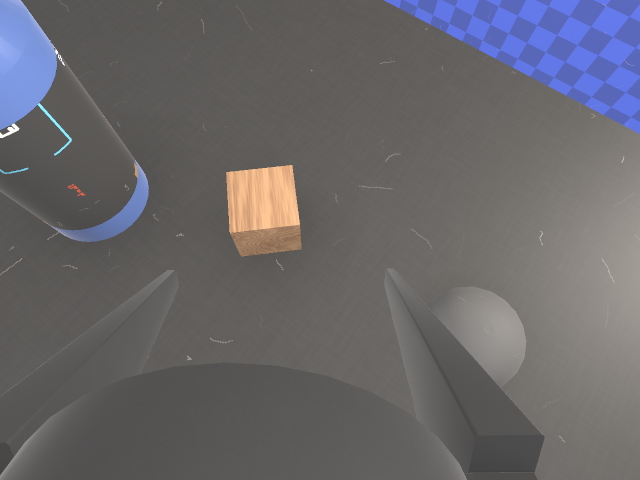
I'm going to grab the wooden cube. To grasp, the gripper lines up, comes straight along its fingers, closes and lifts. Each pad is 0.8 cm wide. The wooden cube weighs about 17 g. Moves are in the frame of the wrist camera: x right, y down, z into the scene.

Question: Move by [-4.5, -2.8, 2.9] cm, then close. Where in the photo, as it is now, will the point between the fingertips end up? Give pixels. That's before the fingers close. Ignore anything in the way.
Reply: [193, 213]

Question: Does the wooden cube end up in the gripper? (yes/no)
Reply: no
